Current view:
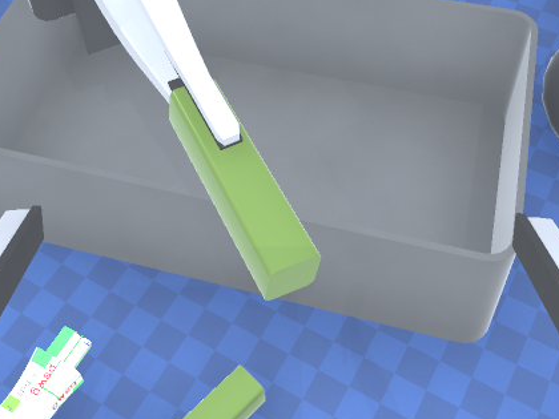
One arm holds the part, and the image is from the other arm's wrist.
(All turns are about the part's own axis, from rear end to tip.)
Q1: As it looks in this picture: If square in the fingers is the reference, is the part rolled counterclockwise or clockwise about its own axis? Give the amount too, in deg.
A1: clockwise, 7.3 degrees
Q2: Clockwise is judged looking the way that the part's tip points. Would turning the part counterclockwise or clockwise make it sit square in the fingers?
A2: clockwise
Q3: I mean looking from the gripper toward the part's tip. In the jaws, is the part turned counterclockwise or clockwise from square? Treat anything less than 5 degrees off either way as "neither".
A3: counterclockwise
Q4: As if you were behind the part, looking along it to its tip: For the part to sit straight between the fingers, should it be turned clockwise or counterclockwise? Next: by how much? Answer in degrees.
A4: clockwise, 7.3 degrees
